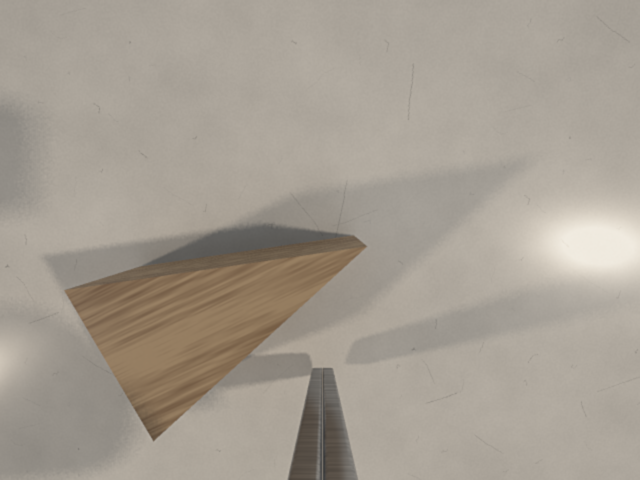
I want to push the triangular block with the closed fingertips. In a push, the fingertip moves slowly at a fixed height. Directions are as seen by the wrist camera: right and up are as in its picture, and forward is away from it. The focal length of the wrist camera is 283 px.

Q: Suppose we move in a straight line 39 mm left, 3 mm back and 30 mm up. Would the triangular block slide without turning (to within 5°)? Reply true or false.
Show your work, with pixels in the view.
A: The push goes from (322, 375) to (229, 306).
In the view, it goes mostly left.
The center of mass is at (214, 308). Projected to the push's height, it's at (224, 299).
The push's line passes through the center of mass.
Pushing left, through the center of mass, slides it with almost no turn.
Answer: true

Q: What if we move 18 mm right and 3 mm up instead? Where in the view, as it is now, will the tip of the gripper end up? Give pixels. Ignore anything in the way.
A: (364, 368)
